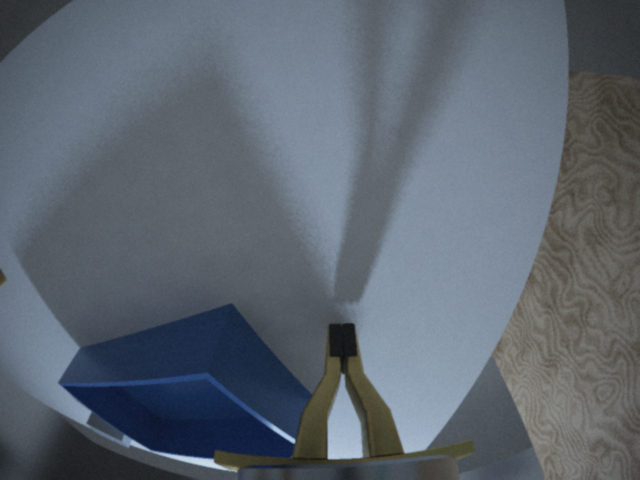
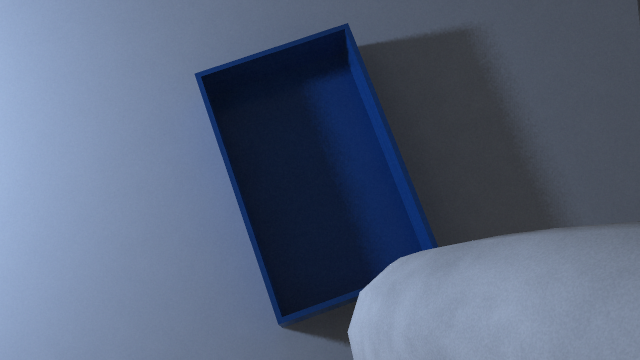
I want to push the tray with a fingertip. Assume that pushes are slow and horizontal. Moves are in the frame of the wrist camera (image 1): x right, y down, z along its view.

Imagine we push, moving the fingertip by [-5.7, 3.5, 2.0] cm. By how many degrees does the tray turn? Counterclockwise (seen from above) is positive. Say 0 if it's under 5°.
0
